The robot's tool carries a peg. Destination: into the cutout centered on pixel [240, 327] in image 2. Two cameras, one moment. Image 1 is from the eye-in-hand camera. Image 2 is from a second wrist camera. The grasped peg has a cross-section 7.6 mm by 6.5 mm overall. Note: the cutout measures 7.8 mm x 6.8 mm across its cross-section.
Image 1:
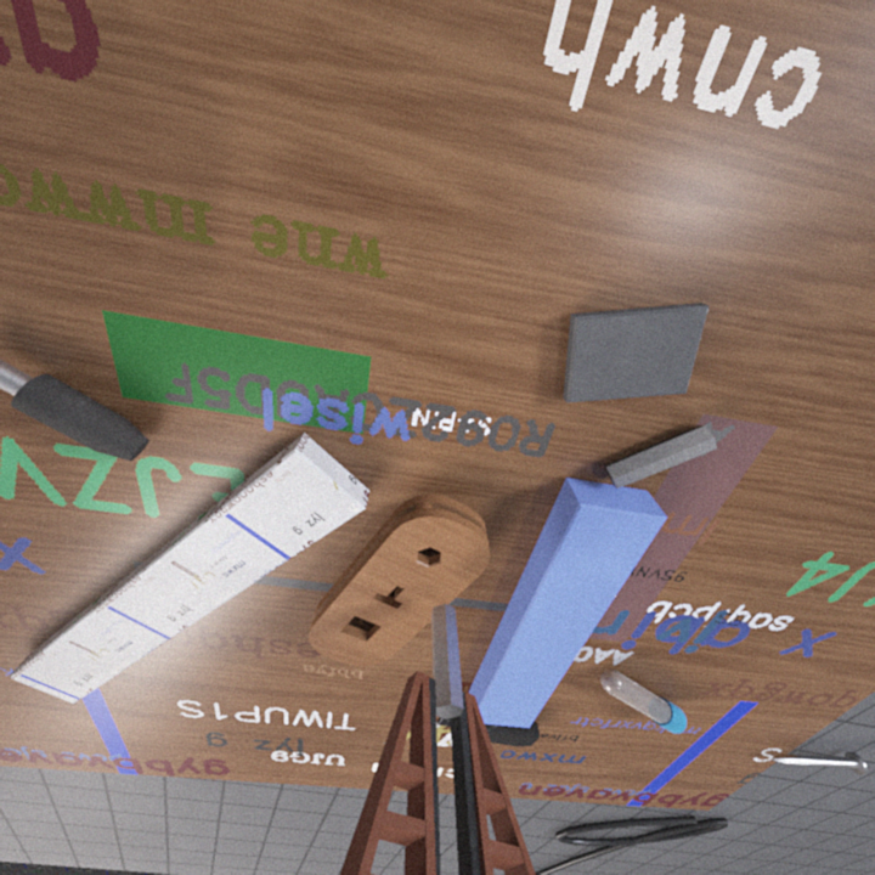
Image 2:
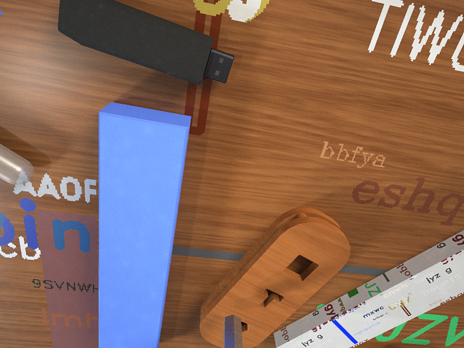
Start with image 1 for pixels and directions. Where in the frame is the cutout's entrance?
(429, 557)
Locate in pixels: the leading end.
(443, 611)
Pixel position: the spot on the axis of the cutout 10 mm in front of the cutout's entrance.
(429, 585)
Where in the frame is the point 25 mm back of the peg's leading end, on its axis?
(448, 706)
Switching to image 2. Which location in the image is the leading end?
(232, 321)
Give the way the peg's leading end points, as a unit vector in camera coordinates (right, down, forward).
[-0.02, -0.42, 0.91]
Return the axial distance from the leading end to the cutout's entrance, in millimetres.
7.4 mm
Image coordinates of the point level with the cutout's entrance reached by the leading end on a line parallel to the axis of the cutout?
(231, 305)
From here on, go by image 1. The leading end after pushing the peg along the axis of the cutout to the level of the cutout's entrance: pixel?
(442, 590)
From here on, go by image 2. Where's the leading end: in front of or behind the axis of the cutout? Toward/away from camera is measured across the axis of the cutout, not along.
In front
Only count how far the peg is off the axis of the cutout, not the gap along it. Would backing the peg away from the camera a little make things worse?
No
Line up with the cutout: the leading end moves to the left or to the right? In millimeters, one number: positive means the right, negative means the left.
3.3
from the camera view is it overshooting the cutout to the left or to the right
to the left
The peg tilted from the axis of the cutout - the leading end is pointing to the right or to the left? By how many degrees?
Right, 1°
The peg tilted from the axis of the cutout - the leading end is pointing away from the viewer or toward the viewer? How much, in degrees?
Away, 2°
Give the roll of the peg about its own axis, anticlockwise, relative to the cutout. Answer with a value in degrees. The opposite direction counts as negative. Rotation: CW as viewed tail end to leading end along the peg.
-4
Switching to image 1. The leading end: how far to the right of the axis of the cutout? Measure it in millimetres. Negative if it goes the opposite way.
3.8
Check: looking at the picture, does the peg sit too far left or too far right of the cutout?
Too far right
